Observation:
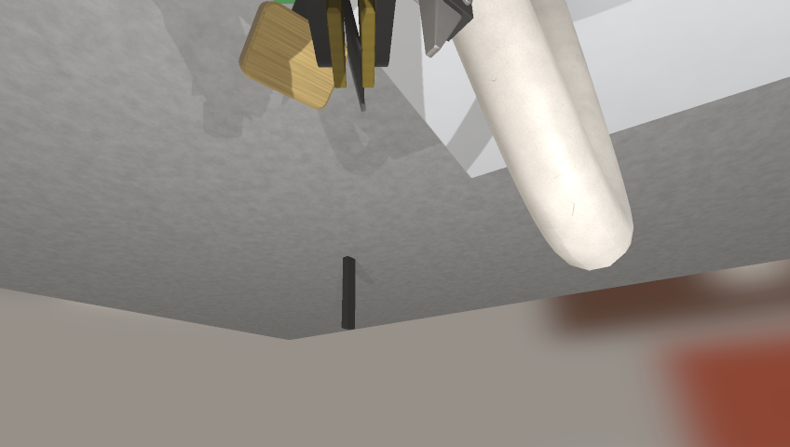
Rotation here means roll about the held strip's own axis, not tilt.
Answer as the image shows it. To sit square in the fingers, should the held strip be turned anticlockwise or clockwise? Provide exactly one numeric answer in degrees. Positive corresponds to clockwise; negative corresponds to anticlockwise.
12
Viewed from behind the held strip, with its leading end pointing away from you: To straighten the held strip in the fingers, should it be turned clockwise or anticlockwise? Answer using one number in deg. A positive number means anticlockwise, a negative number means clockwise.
-12
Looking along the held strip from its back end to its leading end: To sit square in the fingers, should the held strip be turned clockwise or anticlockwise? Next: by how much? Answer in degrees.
12° clockwise
